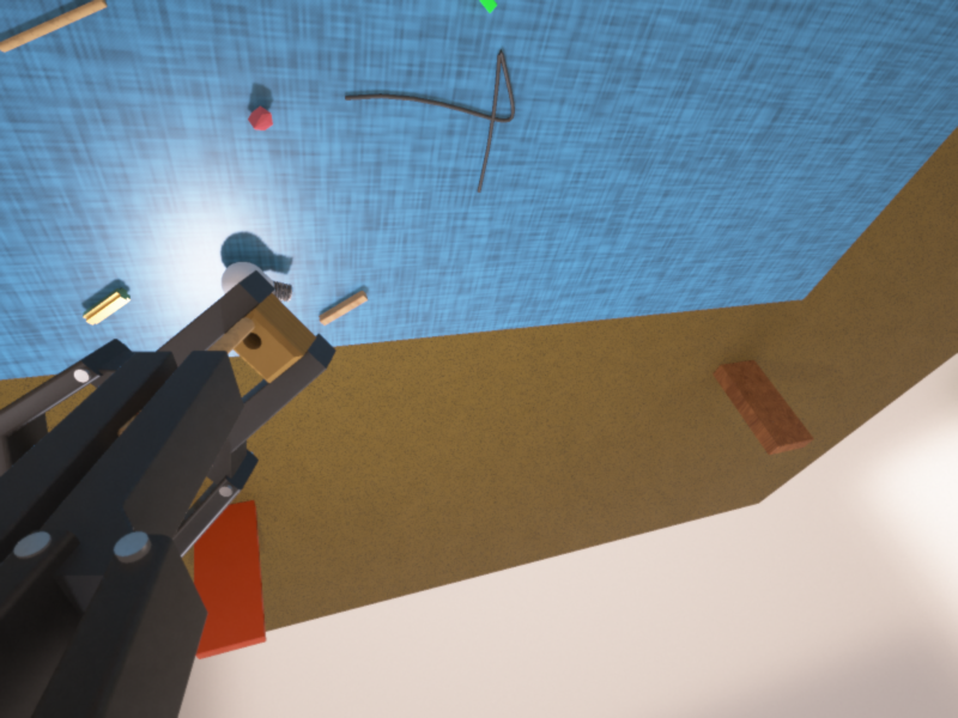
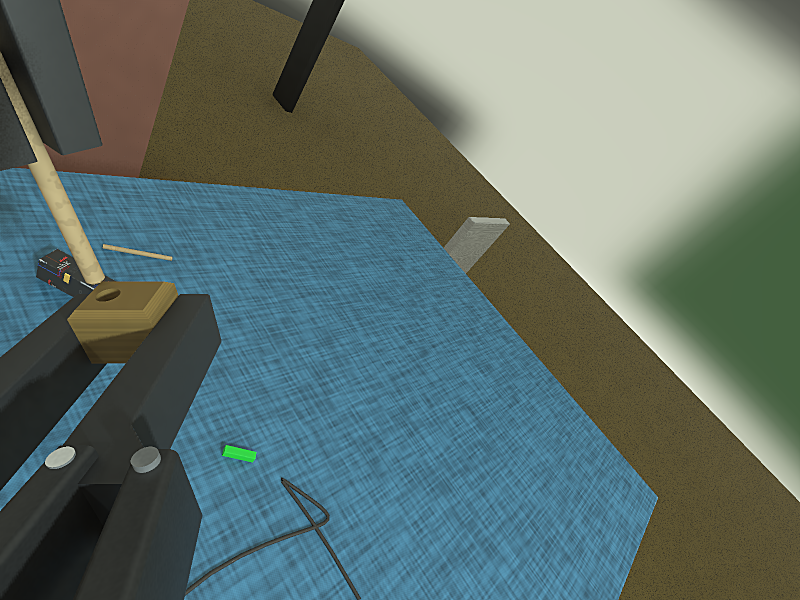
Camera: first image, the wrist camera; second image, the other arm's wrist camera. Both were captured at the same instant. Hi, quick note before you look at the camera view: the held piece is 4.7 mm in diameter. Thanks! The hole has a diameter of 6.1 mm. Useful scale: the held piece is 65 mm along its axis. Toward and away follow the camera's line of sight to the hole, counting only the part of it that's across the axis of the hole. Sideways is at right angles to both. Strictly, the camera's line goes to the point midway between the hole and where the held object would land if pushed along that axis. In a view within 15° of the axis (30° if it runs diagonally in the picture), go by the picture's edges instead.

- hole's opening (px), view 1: (252, 341)
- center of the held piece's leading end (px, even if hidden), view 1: (247, 324)
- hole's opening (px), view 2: (108, 294)
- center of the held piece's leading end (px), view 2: (96, 280)
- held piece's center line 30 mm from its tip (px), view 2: (45, 175)
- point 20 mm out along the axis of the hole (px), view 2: (76, 228)
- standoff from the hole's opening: 1.6 mm
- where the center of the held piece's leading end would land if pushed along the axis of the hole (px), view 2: (98, 285)
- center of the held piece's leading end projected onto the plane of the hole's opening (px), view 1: (249, 322)
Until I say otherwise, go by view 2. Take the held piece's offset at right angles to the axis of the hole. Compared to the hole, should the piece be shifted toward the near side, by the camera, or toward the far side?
Toward the near side, 6.5 mm.
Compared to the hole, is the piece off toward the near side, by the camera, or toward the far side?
Toward the far side, 6.5 mm.
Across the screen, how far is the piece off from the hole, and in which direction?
1.1 mm to the left
